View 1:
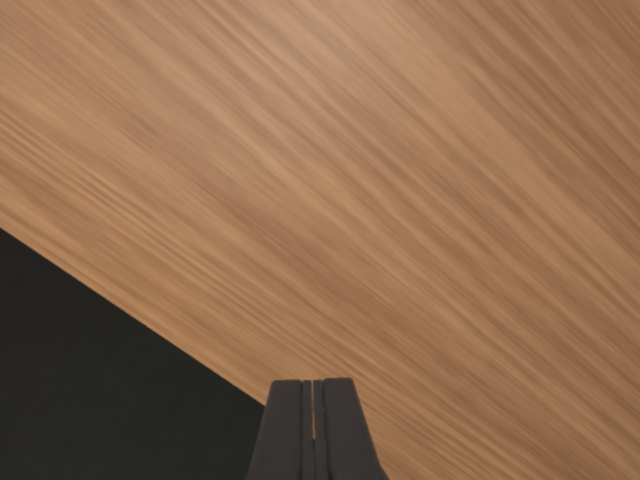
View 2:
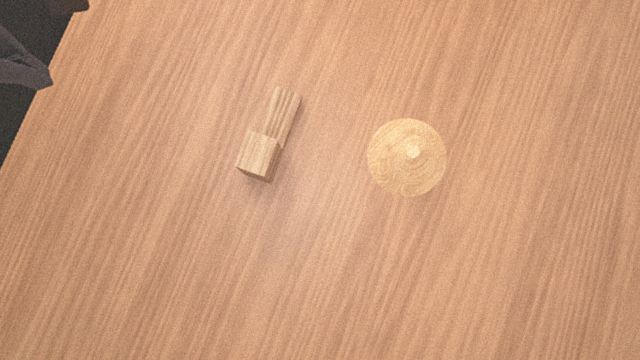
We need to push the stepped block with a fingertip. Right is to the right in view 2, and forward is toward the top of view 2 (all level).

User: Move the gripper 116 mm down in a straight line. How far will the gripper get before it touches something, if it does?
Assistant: All the way
